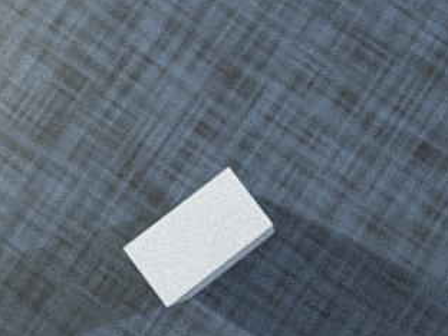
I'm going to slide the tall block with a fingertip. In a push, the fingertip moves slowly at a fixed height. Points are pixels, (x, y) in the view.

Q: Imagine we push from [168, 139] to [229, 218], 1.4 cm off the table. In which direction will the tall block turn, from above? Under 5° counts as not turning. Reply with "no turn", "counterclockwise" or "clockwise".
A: clockwise
